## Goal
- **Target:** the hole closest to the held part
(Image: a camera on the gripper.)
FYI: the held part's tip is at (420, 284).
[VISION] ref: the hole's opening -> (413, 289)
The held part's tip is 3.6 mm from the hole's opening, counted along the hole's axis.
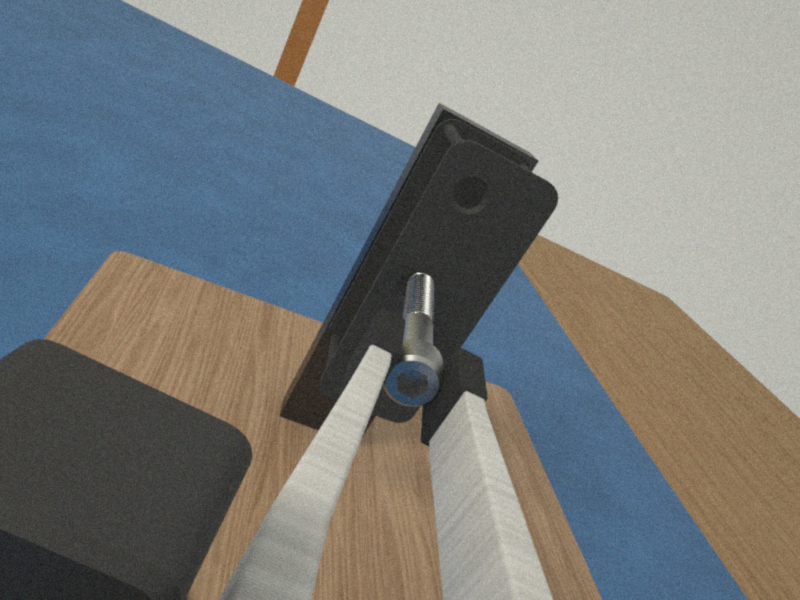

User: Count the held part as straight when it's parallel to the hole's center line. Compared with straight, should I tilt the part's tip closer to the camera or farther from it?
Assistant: Closer to the camera.
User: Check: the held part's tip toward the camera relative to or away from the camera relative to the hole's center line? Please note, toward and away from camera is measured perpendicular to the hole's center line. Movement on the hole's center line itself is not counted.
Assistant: Toward
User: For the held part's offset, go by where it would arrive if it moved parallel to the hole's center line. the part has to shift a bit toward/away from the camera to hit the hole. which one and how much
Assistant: away, 3.6 mm
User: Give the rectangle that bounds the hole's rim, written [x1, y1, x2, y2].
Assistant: [399, 276, 428, 302]
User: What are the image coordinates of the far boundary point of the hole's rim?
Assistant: (415, 302)
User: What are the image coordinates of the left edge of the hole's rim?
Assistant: (399, 291)
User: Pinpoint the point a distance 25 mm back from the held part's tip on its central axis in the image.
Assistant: (418, 310)
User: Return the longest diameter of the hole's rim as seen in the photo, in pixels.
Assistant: 29 px
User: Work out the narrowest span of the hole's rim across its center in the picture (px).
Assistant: 26 px
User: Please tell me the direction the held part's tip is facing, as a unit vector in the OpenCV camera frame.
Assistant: [0.09, -0.41, 0.91]
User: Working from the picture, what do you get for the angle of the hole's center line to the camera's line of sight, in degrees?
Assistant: 28°
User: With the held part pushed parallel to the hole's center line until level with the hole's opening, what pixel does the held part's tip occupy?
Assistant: (420, 281)
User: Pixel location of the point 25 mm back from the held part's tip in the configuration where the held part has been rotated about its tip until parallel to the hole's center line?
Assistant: (425, 314)
